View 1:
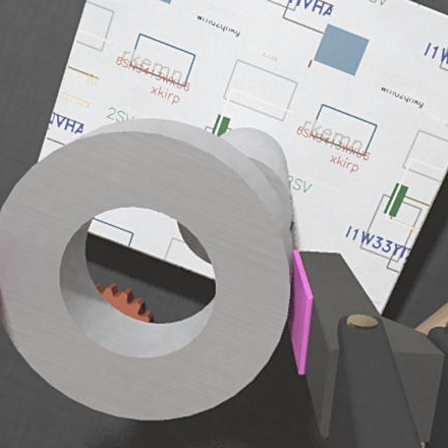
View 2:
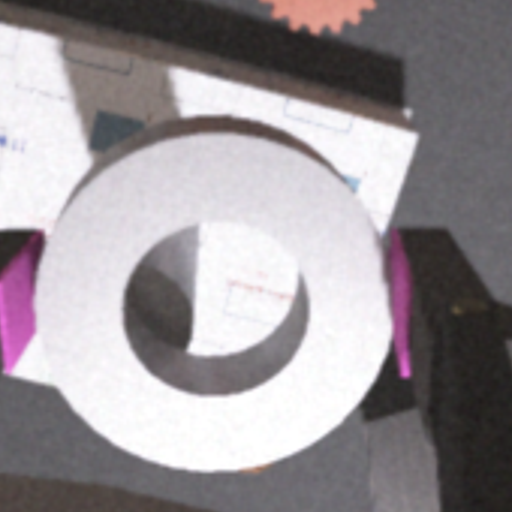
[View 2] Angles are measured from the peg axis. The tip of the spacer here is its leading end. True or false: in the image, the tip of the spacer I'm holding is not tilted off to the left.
False
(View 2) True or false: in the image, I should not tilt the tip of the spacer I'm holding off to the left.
True
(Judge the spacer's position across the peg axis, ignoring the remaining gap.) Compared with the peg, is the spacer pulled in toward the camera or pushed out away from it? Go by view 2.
Pulled in
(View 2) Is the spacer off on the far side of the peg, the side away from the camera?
No
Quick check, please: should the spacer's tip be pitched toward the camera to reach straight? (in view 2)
Yes
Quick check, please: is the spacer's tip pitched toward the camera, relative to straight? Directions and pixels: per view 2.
No
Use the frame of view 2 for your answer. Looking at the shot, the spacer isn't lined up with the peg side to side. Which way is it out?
Right
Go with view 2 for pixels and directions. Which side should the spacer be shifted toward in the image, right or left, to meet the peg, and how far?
Left, 13.9 mm
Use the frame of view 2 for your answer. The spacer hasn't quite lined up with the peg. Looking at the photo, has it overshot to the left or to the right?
It has overshot to the right.
